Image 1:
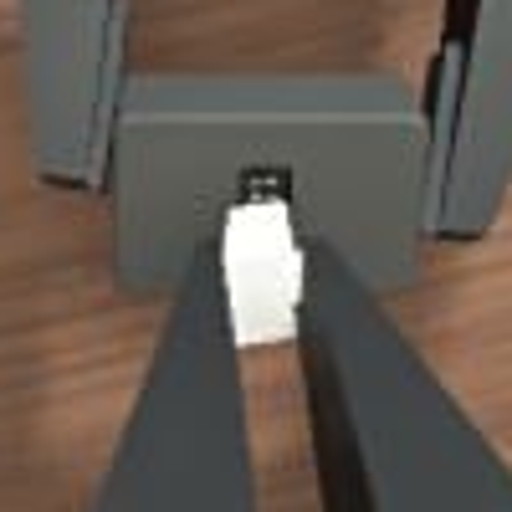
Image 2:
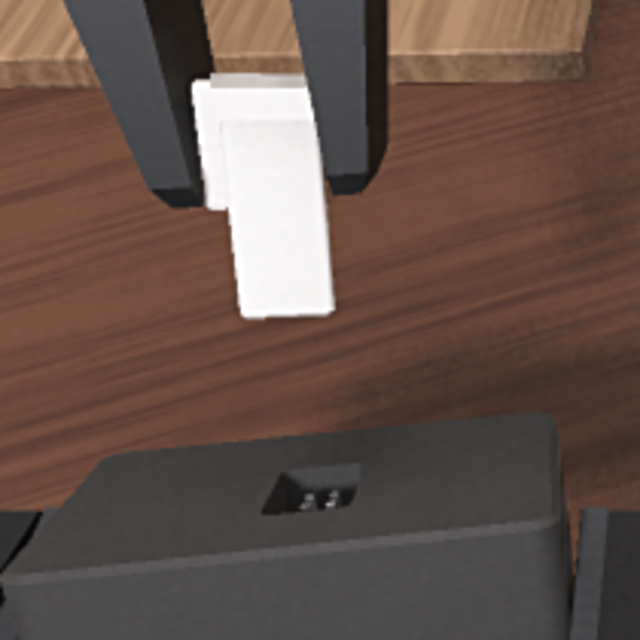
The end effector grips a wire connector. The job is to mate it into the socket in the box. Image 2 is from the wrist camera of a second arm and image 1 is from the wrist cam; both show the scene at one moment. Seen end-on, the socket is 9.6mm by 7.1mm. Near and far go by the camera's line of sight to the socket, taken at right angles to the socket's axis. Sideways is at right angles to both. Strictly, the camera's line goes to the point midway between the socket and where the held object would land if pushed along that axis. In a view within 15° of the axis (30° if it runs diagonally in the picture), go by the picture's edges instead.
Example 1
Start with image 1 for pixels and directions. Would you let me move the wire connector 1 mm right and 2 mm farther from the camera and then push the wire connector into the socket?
No. Swing the wire connector's rear end 6 deg right, pivoting on its tip. Roll it 13 deg clockwise, as seen from its rear end. Then make that move, and guide it straight in.
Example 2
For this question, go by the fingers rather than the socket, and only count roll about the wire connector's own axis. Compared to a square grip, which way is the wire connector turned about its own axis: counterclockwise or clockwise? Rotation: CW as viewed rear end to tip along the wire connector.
Counterclockwise
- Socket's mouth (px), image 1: (264, 200)
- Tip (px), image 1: (263, 239)
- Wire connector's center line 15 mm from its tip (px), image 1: (258, 297)
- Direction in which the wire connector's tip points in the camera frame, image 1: [0.10, -0.48, 0.87]
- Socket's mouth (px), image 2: (314, 488)
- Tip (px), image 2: (285, 302)
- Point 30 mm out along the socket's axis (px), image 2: (233, 104)
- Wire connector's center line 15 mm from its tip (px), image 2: (265, 91)
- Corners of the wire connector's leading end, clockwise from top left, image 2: (238, 289), (325, 285), (336, 315), (241, 320)
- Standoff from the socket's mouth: 16 mm
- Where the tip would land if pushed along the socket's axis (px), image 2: (326, 496)
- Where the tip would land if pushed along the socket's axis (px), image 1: (254, 186)
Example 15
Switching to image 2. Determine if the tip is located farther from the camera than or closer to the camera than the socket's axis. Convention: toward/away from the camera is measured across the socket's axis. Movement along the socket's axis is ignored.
Closer
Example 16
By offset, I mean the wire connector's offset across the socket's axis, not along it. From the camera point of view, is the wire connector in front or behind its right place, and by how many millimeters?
In front, 2 mm
